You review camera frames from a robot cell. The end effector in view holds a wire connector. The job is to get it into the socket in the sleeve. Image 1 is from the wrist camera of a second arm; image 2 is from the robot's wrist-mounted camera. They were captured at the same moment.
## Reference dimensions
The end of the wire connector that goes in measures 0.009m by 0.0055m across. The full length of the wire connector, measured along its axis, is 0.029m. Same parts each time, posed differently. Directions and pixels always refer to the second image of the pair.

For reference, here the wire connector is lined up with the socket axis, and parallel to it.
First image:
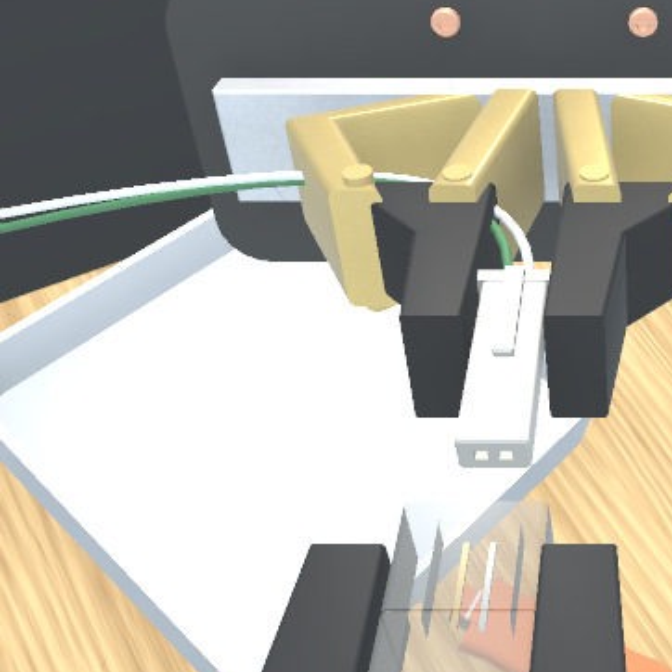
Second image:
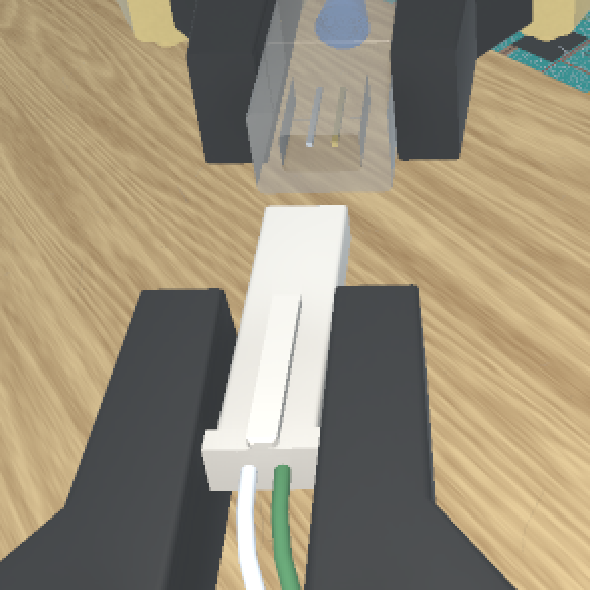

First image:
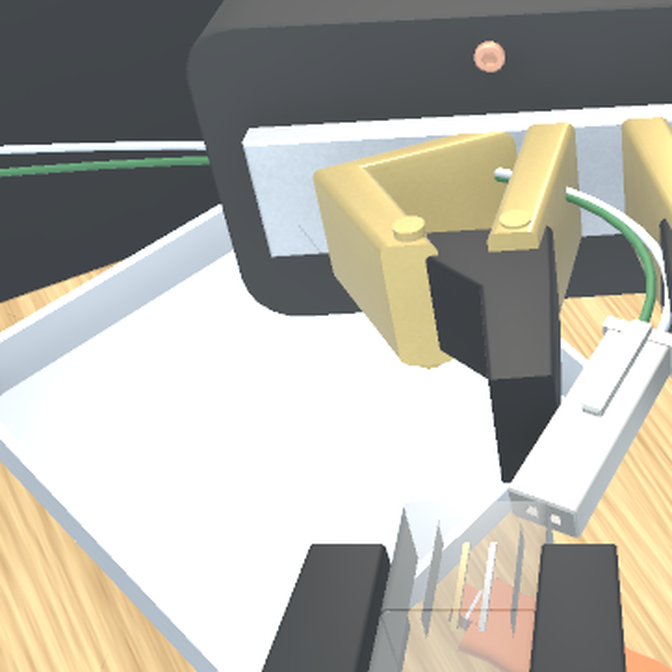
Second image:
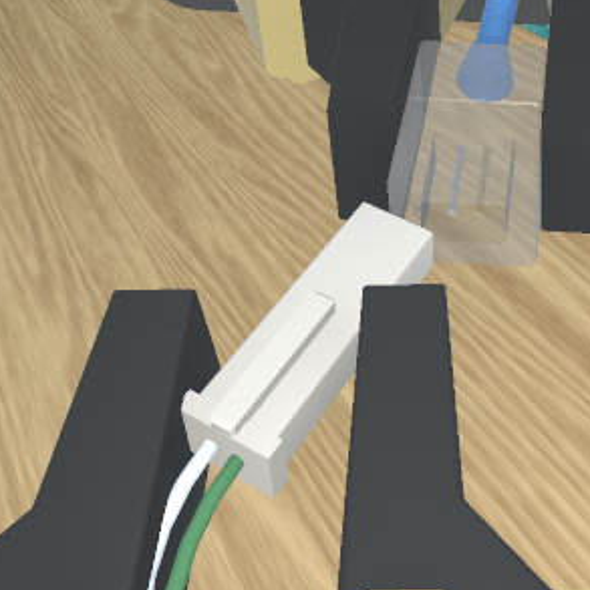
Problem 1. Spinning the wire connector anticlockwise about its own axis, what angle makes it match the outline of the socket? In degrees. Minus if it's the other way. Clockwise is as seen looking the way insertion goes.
2
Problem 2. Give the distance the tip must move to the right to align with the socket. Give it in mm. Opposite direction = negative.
6.7
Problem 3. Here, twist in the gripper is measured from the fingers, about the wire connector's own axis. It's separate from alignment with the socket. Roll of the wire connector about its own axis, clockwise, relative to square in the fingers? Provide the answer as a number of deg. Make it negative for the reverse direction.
2
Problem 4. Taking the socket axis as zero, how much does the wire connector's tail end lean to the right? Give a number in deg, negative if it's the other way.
-23
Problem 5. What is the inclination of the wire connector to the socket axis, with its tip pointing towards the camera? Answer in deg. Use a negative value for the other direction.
4
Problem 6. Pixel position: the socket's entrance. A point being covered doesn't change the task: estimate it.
(463, 223)

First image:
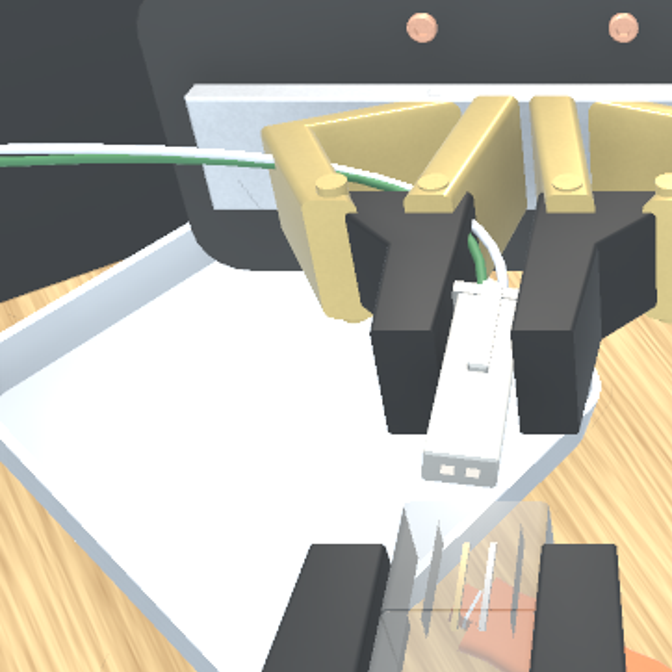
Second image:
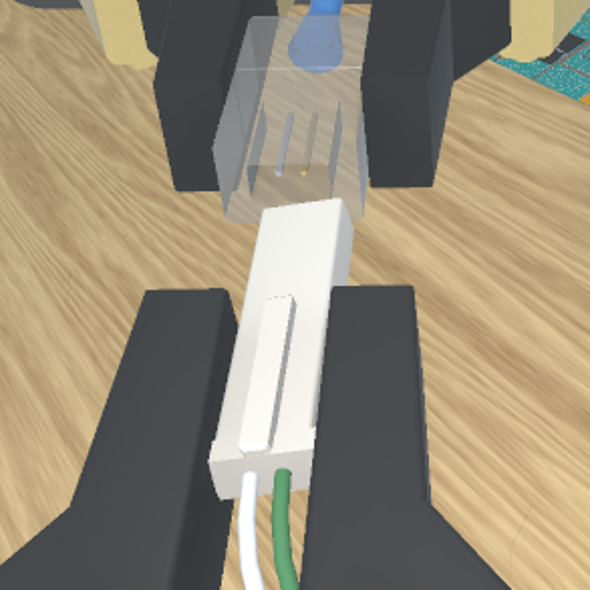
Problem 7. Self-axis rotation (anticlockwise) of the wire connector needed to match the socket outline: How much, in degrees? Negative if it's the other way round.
-10
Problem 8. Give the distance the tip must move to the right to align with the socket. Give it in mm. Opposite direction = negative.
-2.8
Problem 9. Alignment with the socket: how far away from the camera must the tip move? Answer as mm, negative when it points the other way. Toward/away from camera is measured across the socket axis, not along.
2.5
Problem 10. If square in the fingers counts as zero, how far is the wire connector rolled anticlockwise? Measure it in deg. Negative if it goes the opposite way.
10
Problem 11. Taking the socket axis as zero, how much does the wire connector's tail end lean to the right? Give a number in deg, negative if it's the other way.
0
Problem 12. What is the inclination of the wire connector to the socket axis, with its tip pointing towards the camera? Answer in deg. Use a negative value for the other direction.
3
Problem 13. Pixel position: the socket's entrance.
(289, 183)

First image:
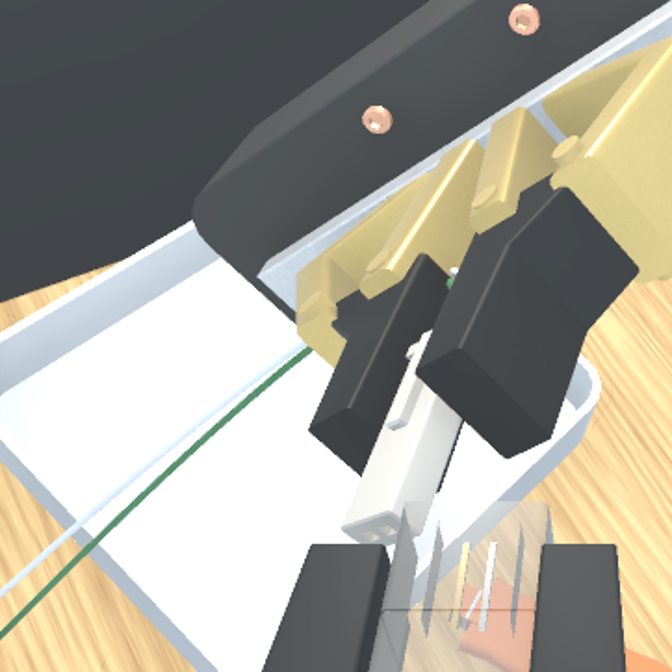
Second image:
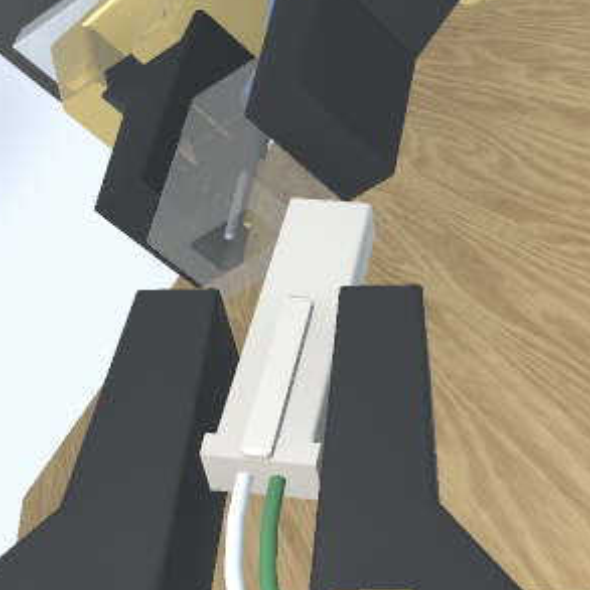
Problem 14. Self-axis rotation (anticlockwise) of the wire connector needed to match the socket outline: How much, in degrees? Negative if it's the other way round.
36
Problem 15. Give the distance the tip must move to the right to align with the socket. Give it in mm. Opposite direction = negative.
-9.9
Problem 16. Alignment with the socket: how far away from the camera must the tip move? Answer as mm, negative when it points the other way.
8.0
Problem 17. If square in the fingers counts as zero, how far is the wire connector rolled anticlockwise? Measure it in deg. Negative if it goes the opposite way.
0
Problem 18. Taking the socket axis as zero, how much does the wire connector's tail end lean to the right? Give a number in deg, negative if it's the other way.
-5
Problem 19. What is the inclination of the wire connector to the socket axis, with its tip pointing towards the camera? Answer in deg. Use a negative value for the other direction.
6
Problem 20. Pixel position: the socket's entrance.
(235, 241)
